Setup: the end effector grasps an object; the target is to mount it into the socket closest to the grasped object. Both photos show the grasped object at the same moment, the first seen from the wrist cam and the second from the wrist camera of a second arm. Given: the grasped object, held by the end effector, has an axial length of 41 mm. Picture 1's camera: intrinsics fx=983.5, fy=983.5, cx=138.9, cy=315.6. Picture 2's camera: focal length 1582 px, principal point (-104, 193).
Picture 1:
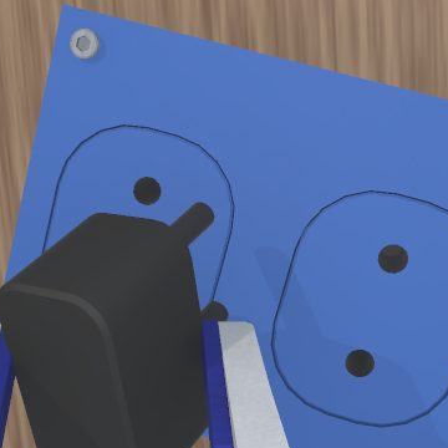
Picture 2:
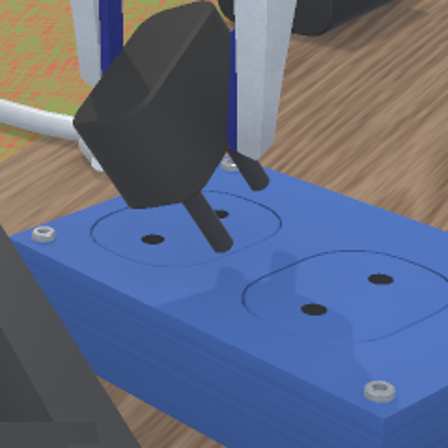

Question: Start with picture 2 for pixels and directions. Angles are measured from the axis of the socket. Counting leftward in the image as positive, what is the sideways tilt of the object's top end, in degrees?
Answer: 29°
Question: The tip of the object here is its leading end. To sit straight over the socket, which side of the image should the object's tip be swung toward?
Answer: Left
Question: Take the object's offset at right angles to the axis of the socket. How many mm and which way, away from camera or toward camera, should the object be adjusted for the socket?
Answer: 9.2 mm away from the camera.
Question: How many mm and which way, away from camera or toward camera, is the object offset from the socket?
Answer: 9.2 mm toward the camera.
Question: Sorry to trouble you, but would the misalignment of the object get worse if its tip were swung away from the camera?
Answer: Yes
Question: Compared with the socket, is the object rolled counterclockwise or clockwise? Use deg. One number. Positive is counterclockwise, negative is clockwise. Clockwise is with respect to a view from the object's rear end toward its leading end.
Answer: +15
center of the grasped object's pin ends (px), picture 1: (211, 263)
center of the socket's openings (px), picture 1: (134, 242)
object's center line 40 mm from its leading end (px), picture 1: (74, 401)
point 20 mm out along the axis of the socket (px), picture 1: (106, 260)
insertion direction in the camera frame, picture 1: [0.22, -0.21, 0.95]
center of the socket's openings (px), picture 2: (185, 226)
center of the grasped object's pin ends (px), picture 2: (243, 216)
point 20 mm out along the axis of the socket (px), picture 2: (186, 138)
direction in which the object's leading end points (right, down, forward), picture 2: [0.56, 0.74, 0.36]
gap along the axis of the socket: 6.6 mm
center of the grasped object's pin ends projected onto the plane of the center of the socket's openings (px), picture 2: (243, 245)
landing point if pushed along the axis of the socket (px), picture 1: (217, 256)
